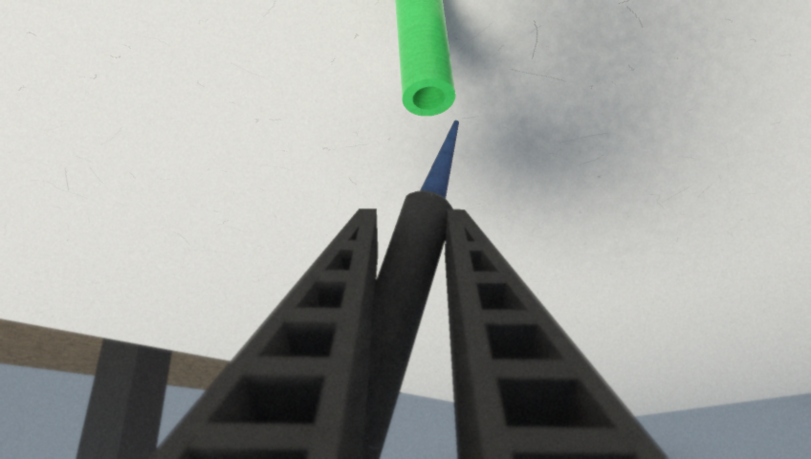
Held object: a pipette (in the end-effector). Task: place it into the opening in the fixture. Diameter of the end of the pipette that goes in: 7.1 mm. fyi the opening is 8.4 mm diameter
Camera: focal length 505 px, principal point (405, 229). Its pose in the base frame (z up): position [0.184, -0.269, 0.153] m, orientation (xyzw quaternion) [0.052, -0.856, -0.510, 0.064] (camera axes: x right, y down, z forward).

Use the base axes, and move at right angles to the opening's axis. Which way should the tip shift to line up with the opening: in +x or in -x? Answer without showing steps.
+x

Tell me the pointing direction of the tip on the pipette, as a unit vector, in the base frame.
[-0.34, -0.08, -0.94]

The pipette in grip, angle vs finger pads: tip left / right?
Right

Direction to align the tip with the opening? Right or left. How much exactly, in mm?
Left, 6.3 mm

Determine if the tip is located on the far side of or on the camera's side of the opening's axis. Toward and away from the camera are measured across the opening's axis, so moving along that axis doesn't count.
Far side

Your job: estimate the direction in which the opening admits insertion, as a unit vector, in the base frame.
[0.00, 0.00, -1.00]

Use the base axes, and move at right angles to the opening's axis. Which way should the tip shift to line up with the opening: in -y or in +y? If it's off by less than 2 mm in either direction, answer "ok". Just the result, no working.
-y

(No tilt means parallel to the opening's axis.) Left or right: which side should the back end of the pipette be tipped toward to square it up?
Right

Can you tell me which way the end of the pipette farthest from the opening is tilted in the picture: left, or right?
Left
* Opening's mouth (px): (428, 98)
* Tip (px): (456, 122)
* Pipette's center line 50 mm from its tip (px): (399, 296)
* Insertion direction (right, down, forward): [-0.06, -0.88, 0.47]
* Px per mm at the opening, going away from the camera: 2.7
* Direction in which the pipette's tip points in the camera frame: [0.29, -0.86, 0.43]
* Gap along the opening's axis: 3.4 mm
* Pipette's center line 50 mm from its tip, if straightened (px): (481, 303)
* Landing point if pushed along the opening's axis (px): (455, 111)
